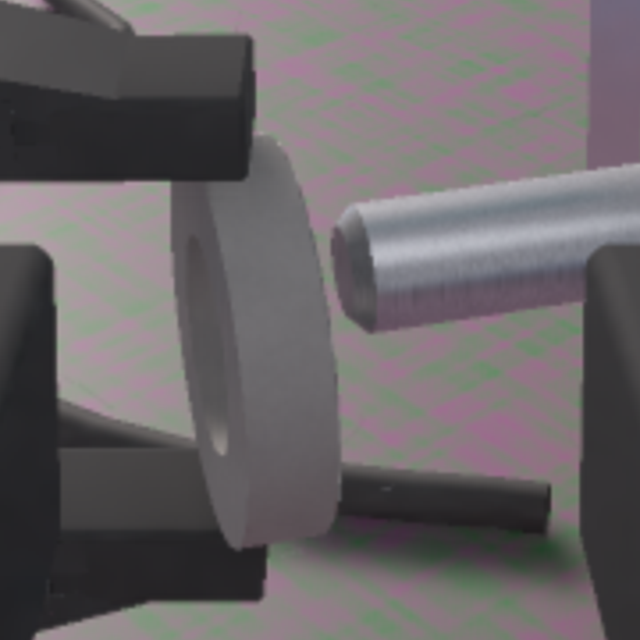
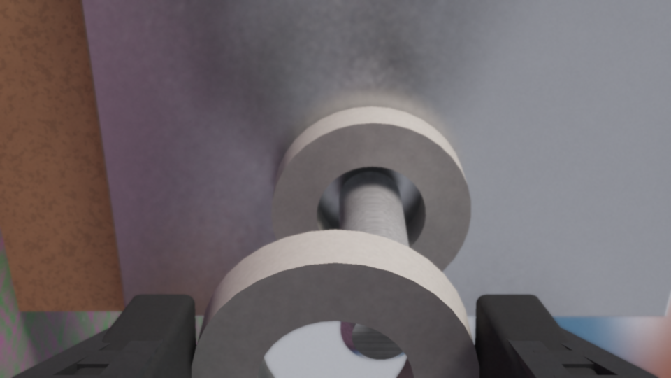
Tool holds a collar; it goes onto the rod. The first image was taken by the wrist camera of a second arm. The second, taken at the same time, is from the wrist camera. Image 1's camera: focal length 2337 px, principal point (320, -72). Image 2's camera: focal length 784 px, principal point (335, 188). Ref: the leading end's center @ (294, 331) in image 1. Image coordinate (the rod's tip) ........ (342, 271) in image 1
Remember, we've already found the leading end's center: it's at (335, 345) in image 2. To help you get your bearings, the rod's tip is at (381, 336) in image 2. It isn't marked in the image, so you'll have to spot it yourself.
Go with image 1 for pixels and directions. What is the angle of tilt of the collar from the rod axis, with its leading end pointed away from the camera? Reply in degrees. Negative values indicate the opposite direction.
-0.3
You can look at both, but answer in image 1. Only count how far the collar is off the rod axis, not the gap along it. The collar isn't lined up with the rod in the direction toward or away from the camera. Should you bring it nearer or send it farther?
Nearer
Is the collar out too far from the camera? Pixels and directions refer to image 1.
Yes
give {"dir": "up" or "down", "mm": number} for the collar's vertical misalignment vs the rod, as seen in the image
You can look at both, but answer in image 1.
{"dir": "down", "mm": 5}
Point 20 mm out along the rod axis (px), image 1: (116, 304)
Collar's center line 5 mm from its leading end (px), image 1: (239, 339)
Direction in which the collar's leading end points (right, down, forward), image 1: [0.97, -0.11, 0.21]
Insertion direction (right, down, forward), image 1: [0.97, -0.11, 0.21]
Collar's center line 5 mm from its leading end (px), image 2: (335, 370)
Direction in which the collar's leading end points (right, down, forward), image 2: [0.00, -0.44, 0.90]
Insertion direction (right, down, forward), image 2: [0.00, -0.45, 0.89]
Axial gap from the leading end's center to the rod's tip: 4 mm
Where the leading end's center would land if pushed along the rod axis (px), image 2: (335, 326)
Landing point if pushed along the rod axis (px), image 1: (339, 324)
